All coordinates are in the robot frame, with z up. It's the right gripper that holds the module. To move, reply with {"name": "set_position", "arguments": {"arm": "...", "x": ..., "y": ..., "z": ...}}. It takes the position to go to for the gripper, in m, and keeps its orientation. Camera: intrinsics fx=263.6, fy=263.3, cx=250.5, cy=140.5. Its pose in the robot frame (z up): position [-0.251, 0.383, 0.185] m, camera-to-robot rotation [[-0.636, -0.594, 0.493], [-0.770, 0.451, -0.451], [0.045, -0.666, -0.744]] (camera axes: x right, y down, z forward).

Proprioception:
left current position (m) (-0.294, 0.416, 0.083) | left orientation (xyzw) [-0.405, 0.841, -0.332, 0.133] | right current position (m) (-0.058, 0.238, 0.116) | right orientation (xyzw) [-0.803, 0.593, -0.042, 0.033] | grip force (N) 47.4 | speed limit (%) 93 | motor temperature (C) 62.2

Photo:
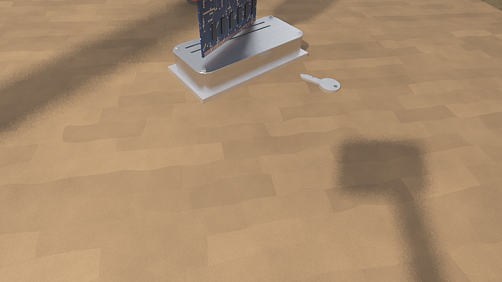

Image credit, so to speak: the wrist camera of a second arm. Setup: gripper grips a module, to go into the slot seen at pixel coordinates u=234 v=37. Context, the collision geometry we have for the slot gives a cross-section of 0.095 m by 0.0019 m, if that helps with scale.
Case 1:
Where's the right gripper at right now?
(-0.058, 0.238, 0.116)
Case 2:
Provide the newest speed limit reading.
93%
